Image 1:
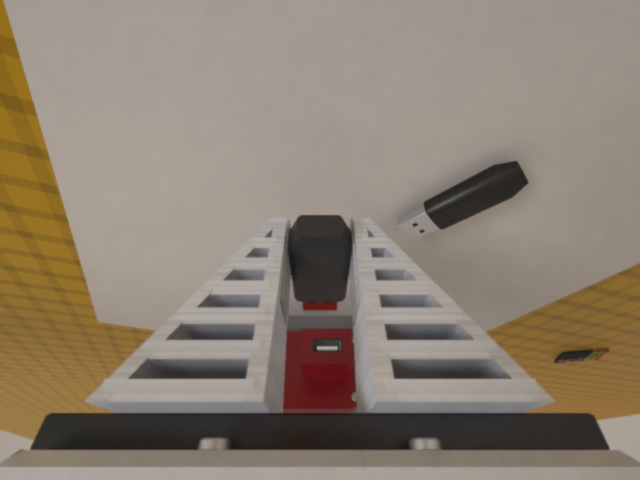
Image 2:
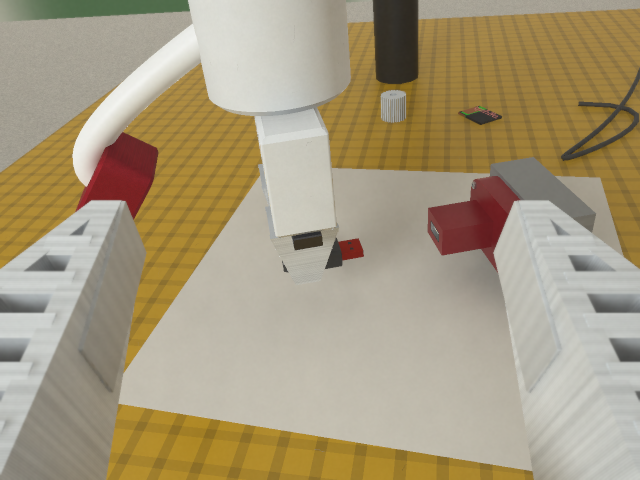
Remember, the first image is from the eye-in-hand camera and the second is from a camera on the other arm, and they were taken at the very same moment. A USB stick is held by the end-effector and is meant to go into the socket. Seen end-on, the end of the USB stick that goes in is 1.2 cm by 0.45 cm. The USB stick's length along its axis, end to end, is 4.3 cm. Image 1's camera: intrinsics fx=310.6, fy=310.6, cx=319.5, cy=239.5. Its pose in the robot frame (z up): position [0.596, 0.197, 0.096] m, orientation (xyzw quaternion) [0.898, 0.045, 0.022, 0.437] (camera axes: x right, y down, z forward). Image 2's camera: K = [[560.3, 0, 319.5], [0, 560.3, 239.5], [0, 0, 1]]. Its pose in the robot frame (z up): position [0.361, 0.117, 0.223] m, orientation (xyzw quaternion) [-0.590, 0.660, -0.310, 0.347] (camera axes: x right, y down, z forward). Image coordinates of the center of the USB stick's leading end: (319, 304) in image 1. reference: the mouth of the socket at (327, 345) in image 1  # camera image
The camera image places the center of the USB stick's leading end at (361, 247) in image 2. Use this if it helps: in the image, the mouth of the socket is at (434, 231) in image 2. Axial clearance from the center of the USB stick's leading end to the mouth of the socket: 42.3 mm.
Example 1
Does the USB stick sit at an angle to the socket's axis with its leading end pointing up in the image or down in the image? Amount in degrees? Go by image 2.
0 degrees
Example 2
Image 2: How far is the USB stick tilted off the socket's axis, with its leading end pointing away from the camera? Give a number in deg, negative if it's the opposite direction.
0
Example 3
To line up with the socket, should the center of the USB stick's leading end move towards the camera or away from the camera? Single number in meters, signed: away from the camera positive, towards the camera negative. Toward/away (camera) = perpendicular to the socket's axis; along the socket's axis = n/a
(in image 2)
+0.003
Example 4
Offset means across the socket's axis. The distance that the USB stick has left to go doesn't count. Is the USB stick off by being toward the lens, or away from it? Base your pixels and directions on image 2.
Toward the lens, 3 mm.
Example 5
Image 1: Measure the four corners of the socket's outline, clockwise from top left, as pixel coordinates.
(313, 340), (340, 340), (341, 351), (313, 351)
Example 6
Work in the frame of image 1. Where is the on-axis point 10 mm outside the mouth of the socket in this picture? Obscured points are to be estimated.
(327, 337)
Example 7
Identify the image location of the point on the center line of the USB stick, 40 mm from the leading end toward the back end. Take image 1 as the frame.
(319, 234)
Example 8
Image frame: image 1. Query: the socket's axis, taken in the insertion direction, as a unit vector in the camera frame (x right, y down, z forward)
[0.00, 0.62, 0.79]
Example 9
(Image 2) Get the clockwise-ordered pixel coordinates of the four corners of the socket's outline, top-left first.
(431, 221), (438, 233), (438, 241), (430, 229)
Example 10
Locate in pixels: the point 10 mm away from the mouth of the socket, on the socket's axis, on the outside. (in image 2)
(417, 234)
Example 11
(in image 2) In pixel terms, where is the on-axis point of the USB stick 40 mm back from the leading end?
(288, 260)
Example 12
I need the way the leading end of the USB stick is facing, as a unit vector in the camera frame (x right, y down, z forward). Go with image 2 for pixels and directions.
[0.98, -0.17, 0.08]
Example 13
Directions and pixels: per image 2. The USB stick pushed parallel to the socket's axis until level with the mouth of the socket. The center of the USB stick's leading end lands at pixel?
(436, 234)
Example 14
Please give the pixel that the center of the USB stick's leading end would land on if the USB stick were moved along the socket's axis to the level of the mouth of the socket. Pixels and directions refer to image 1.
(319, 346)
